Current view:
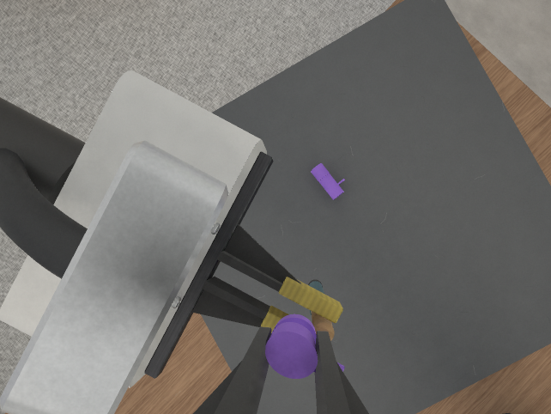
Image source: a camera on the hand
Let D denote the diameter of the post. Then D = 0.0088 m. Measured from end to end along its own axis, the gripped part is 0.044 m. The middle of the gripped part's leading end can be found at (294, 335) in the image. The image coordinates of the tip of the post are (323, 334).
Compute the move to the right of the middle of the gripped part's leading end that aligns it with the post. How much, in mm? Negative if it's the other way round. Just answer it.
11.7

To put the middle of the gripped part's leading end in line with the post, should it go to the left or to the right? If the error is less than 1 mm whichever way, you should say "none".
right

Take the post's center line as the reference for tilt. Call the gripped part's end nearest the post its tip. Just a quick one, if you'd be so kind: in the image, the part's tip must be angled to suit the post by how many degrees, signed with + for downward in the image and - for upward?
-6°

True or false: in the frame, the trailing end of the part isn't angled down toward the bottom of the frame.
True

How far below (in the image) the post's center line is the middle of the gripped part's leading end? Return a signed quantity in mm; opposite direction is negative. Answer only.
-0.1

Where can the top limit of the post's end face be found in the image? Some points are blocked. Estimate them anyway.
(323, 328)

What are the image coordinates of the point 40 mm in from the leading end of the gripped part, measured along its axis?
(291, 352)

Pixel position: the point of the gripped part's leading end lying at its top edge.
(294, 314)

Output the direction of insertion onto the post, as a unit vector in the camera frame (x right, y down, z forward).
[0.01, -0.02, 1.00]

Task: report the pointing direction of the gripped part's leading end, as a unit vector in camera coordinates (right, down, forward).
[0.01, 0.08, 1.00]

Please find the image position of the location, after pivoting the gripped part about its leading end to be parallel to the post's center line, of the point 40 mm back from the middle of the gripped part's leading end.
(291, 367)

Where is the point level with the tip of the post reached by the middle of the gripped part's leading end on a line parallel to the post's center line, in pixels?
(294, 334)
